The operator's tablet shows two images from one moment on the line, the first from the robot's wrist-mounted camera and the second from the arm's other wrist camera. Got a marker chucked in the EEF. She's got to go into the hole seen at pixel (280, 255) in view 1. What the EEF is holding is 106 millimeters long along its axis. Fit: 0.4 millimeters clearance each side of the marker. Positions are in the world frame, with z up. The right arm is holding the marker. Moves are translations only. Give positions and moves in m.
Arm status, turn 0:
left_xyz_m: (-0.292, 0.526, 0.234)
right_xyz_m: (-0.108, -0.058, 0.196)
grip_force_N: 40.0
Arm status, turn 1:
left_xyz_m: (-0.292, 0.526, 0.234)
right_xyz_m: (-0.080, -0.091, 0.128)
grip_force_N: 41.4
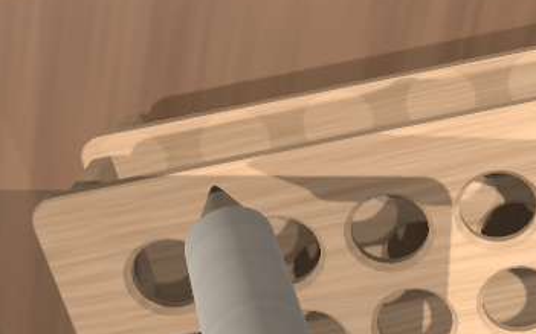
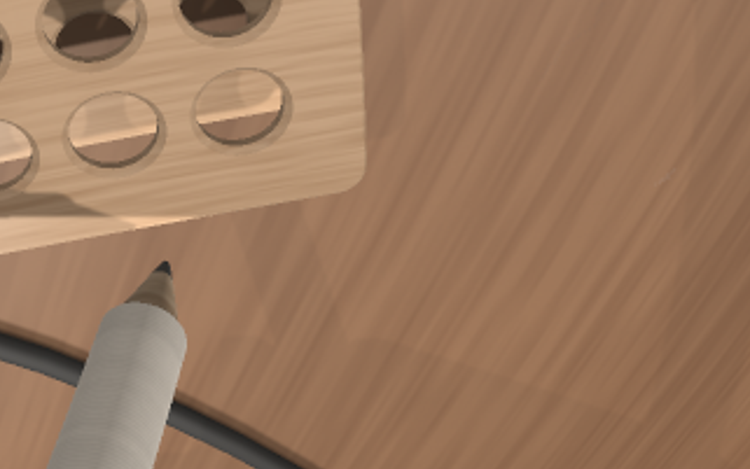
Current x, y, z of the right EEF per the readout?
(-0.080, -0.091, 0.128)

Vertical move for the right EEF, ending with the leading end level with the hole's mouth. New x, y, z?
(-0.080, -0.091, 0.120)
